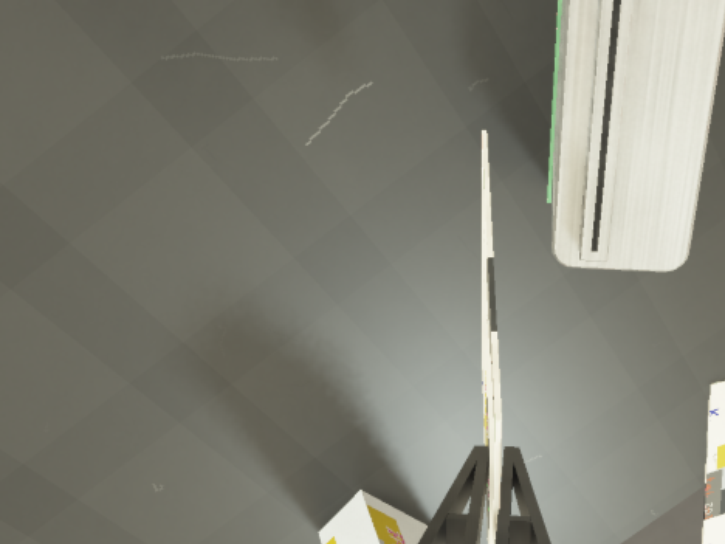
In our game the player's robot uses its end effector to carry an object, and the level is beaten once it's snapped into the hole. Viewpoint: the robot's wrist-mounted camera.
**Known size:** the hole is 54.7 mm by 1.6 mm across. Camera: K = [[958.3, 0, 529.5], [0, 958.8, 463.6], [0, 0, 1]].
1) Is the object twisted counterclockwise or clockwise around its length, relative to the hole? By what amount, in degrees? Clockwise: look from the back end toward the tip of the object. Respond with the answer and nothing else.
0°
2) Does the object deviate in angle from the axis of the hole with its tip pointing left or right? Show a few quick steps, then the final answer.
Tip at (483, 252)
50 mm back along its center line: (489, 403)
If it were straight, that would be at (467, 389)
The difference has a component of 21.6 px right
At about 5.77 px/mm, that's 21.6 / 5.77 = 3.7 mm
Its back end leans asin(3.7 / 50) = 4° that way, so its tip points left
Answer: left
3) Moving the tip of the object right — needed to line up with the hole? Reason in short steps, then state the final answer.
Tip at (483, 252), hole at (604, 135)
Gap along the axis ≈ 17.7 mm
Pushed straight in, it lands at (488, 216)
Its miss has a component of 115.1 px left
Scale that way ≈ 4.55 px/mm
Offset = 115.1 / 4.55 = 25.3 mm
Answer: yes
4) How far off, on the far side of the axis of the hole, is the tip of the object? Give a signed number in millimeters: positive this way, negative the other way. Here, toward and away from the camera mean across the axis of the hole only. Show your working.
Tip at (483, 252), hole at (604, 135)
Gap along the axis ≈ 17.7 mm
Pushed straight in, it lands at (488, 216)
Its miss has a component of 81.9 px farther from the camera
Scale that way ≈ 4.37 px/mm
Offset = 81.9 / 4.37 = 18.7 mm
Answer: 18.7
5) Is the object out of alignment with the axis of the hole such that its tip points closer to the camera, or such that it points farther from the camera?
closer
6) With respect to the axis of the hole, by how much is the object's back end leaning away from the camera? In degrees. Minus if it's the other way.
4
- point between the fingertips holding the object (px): (496, 457)
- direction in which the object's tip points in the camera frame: [-0.06, -0.69, 0.73]
